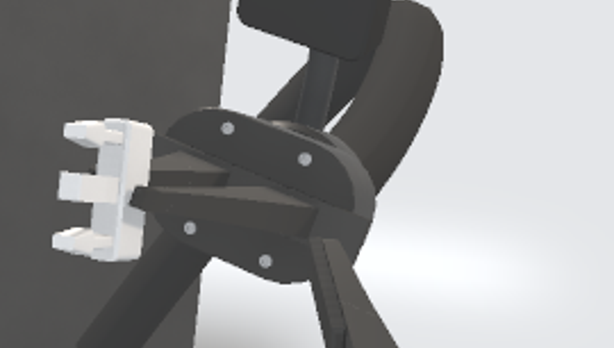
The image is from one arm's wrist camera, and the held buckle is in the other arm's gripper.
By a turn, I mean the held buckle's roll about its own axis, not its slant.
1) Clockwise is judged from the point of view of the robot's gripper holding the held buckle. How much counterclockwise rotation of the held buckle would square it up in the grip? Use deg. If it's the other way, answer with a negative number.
16
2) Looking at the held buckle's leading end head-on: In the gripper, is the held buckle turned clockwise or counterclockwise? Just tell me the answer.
Counterclockwise
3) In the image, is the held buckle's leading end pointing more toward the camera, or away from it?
Toward
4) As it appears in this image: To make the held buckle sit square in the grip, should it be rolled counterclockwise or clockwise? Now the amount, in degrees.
Clockwise, 16°
